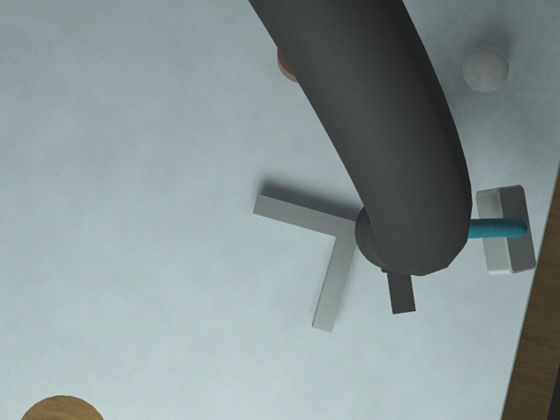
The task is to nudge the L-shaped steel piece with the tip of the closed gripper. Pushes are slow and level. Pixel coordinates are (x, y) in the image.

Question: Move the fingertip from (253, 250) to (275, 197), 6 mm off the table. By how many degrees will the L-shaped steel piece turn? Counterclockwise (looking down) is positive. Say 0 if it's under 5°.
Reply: -24
